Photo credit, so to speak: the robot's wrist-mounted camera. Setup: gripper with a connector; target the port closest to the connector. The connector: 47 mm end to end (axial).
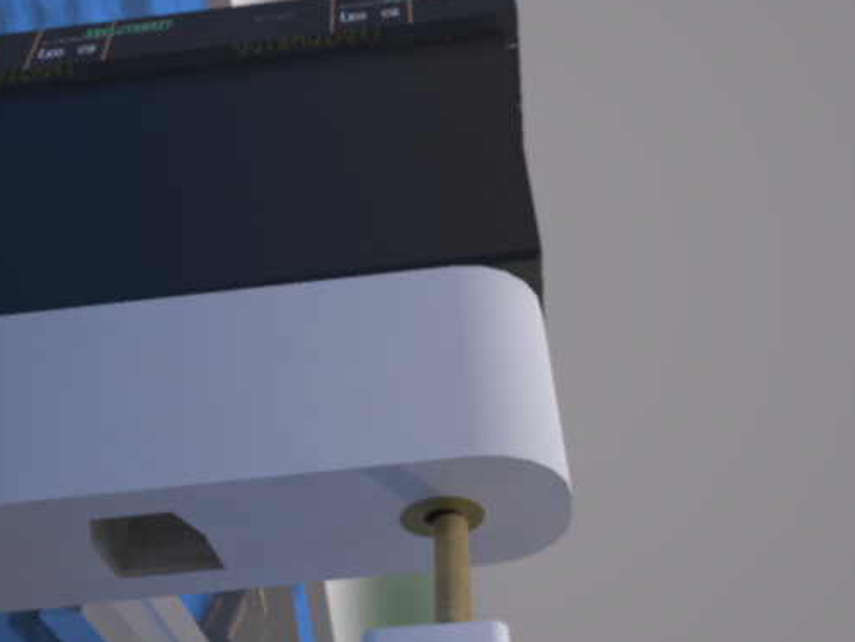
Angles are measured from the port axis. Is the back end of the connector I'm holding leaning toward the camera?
Yes.
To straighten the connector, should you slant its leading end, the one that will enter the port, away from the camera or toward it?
toward
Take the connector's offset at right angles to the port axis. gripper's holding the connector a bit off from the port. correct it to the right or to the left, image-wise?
to the left
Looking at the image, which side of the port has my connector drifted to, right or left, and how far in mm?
Right, 1.0 mm
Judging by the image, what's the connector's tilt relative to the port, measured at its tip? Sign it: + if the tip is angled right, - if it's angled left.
2°
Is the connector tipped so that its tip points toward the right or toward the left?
Its tip points toward the right.
